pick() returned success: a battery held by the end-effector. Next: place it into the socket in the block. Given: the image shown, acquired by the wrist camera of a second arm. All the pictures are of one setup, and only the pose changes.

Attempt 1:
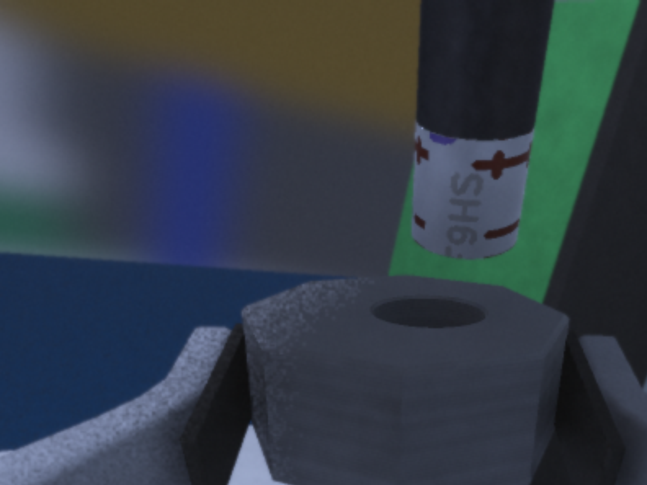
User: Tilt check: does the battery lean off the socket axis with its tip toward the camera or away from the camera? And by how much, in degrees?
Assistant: away, 16.2°

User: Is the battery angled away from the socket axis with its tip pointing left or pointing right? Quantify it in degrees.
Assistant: left, 1.5°

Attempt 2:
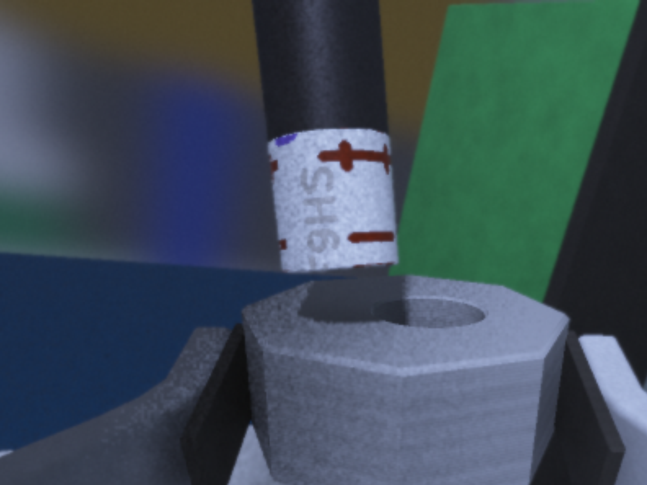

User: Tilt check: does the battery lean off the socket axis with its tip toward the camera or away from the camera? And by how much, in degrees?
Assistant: toward, 11.6°

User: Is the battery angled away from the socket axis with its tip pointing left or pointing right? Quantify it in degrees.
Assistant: right, 5.3°

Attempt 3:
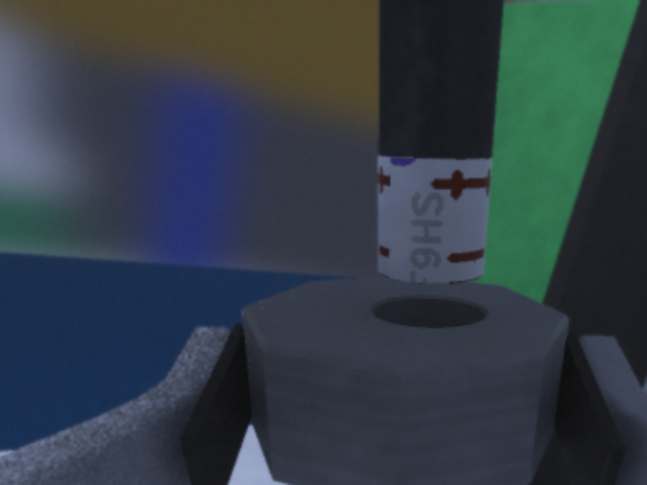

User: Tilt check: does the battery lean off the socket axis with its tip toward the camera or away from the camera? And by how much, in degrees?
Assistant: 0.0°

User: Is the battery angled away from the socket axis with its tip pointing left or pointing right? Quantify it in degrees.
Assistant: 0.0°

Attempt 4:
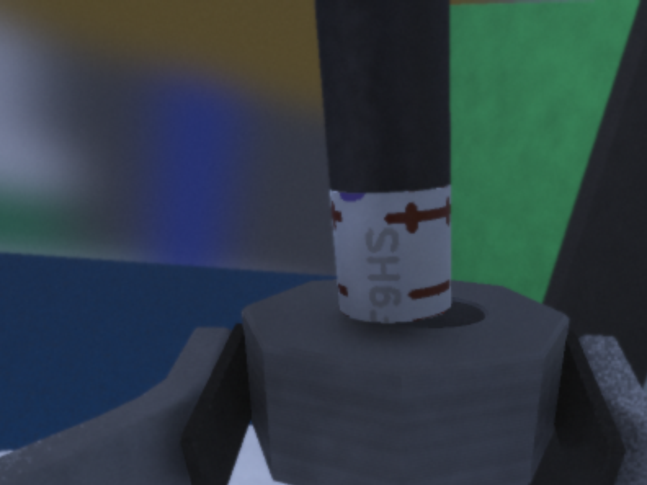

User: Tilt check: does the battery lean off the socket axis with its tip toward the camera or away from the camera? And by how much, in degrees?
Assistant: away, 0.7°

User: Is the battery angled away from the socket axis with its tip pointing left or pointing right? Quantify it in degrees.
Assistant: right, 3.4°

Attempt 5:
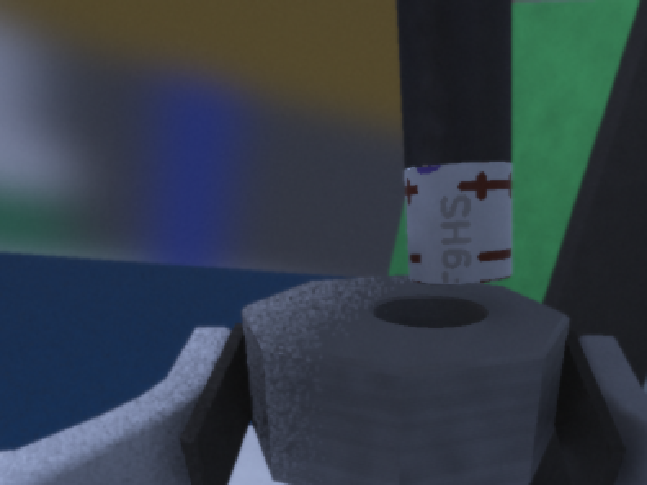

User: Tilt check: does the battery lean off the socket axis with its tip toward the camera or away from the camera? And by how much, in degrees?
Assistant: toward, 6.4°

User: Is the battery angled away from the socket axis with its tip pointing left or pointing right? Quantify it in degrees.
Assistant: right, 4.7°

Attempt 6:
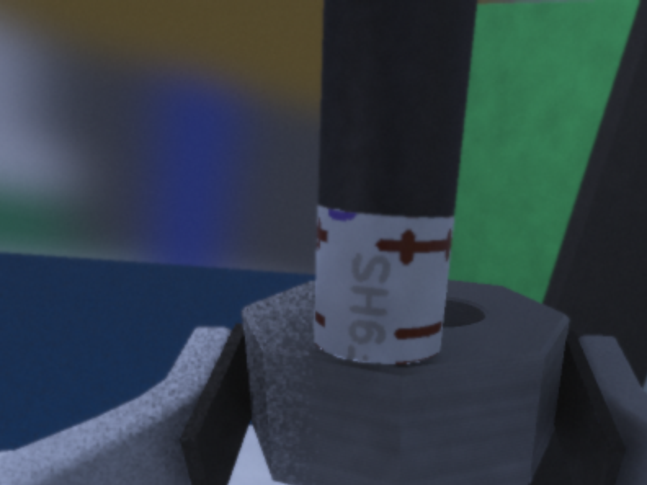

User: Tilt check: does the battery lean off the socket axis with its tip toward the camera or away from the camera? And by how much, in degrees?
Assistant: toward, 2.1°

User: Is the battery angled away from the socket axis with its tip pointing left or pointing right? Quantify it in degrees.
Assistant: left, 3.3°

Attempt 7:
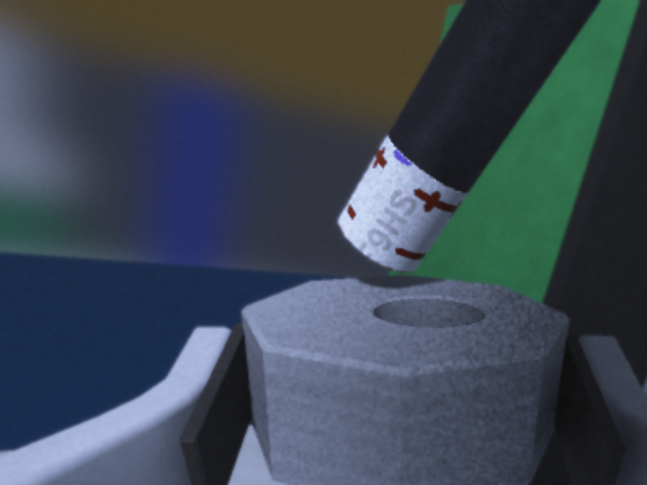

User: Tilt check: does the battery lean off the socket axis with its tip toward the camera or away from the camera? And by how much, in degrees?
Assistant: away, 11.9°

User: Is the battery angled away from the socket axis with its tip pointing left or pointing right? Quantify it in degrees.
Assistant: left, 31.1°

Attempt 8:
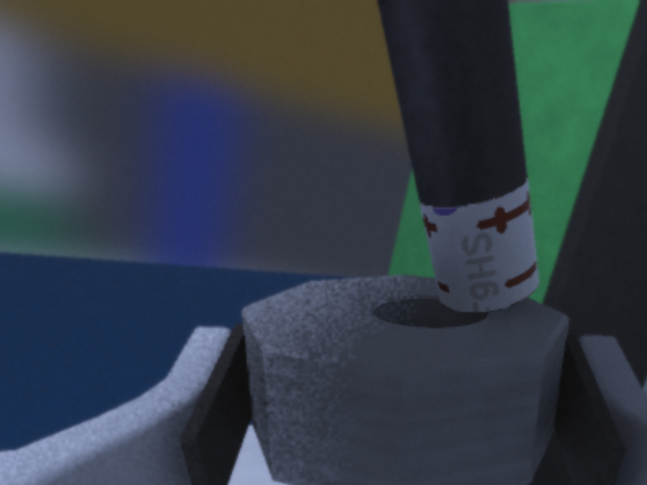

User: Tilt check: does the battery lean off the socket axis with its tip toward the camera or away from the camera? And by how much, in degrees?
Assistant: away, 11.2°

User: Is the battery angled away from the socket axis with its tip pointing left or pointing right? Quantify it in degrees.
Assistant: right, 13.0°
